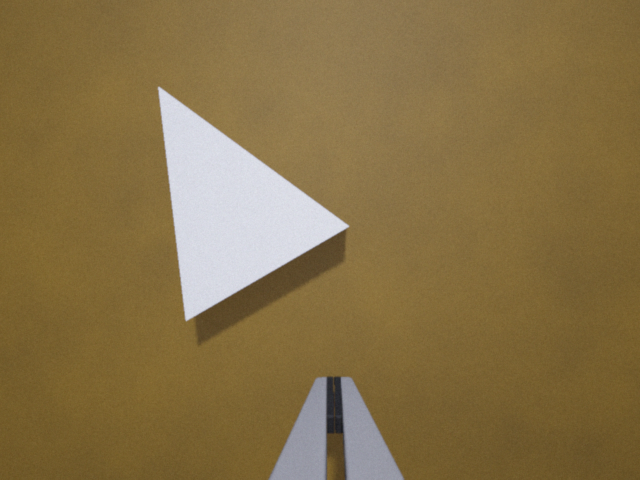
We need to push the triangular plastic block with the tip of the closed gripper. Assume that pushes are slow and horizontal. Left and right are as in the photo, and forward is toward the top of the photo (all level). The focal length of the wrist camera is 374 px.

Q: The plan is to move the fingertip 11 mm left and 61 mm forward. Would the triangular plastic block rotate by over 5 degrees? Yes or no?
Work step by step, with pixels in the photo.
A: The push goes from (333, 383) to (298, 183).
In the photo, it goes mostly up.
The center of mass is at (237, 213).
The push's line passes right of the center of mass.
Pushing up, right of the center of mass, turns it counterclockwise.
Answer: Yes

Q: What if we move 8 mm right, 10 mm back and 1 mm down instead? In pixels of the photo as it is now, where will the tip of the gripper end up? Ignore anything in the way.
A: (358, 412)

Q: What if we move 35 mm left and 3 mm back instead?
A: (221, 392)
